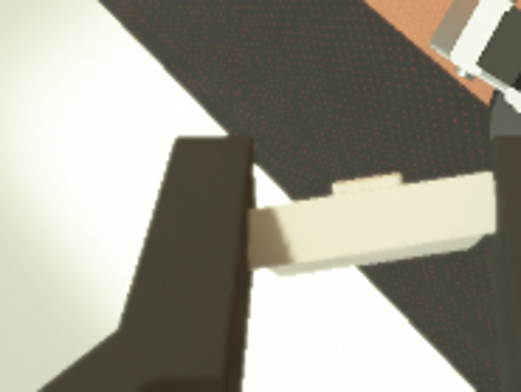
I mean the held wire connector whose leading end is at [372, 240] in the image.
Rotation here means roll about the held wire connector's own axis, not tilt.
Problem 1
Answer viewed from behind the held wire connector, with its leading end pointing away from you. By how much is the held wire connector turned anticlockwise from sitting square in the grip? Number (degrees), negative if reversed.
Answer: 8
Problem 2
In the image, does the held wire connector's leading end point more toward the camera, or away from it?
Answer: Away
